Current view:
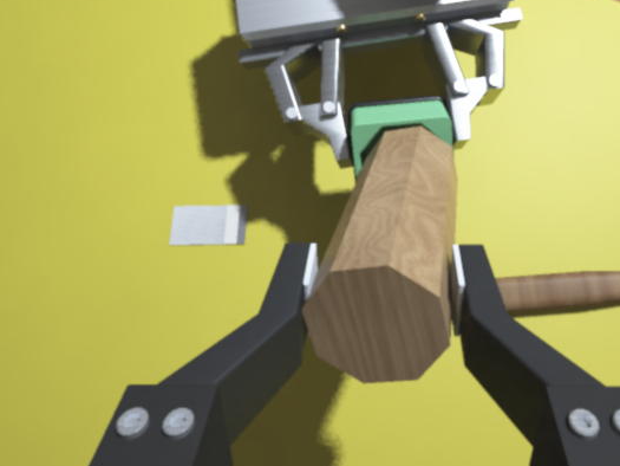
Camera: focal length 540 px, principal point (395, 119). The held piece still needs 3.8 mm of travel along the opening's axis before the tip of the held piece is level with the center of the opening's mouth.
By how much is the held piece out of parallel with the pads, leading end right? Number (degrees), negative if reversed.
8
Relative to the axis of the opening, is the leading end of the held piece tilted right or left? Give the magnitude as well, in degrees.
Right, 12°
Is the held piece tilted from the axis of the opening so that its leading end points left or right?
Right
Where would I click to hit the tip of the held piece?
(411, 168)
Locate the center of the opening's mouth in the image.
(404, 167)
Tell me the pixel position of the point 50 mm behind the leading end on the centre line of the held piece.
(395, 240)
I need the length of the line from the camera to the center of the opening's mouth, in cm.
21.5 cm
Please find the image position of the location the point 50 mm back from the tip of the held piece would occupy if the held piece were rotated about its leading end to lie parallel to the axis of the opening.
(429, 239)
